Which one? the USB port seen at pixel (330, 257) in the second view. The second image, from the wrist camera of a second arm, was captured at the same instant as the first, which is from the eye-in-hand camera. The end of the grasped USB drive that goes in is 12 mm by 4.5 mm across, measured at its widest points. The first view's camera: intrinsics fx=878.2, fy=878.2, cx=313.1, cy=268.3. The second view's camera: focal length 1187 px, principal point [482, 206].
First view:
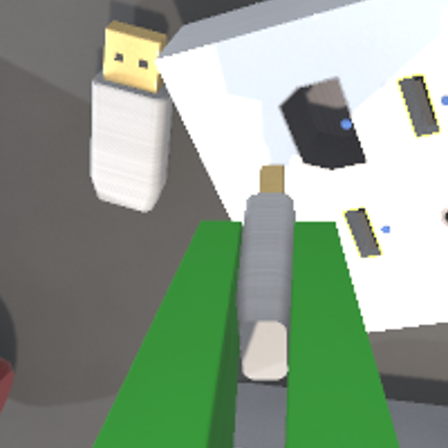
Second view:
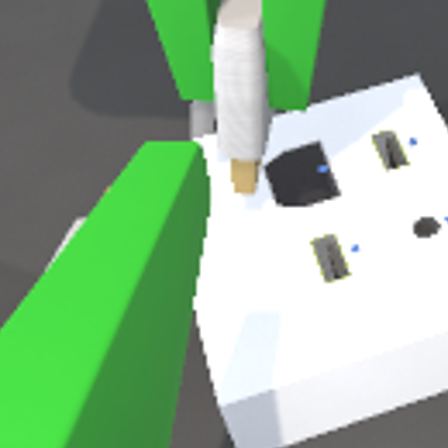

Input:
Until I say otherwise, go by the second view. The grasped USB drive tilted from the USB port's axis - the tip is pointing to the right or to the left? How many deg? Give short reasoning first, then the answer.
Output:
Tip at [248, 172]
30 mm back along its center line: [244, 60]
If it were straight, that would be at [210, 53]
The difference has a component of 30.4 px to the right
At about 5.58 px/mm, that's 30.4 / 5.58 = 5.4 mm
Its tail end leans asin(5.4 / 30) = 10° that way, so its tip points to the left
=> Left, 10 degrees
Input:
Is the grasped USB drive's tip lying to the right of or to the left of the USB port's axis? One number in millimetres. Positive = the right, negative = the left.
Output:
-10.8
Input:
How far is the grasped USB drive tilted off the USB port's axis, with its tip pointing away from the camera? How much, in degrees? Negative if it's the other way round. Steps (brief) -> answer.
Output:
If it were straight, the grasped USB drive would be seen about 49° from end-on
It's seen about 43° from end-on
Its tail end leans 49 - 43 = 6° nearer to the camera, so its tip points further from the camera
=> 6
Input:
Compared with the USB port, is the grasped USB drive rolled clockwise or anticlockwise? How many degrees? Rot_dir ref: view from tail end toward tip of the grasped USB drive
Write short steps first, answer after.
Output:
Across its tip, its midline runs from [236, 171] to [259, 173]
Matched to the USB port, that would run from [236, 174] to [259, 171]
So it's rolled about 21° clockwise
=> Clockwise, 21 degrees
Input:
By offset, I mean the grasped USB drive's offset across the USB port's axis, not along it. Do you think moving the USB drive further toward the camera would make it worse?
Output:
No
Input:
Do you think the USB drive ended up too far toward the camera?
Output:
No
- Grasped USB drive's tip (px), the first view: [273, 188]
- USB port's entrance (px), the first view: [362, 233]
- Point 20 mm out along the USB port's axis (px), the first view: [345, 292]
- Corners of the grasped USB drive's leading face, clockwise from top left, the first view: [260, 163], [284, 163], [285, 213], [263, 213]
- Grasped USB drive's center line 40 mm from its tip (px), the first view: [264, 337]
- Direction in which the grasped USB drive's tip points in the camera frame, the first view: [0.00, -0.66, 0.75]
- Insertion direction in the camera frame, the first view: [0.21, -0.61, 0.77]
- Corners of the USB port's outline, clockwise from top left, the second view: [311, 241], [334, 233], [350, 275], [326, 283]
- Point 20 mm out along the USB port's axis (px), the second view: [310, 184]
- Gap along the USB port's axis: 9.9 mm
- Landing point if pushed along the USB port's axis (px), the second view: [259, 207]
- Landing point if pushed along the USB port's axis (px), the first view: [285, 162]
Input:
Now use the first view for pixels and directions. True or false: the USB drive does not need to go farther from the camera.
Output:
False
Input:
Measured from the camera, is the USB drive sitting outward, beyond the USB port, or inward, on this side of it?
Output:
Inward
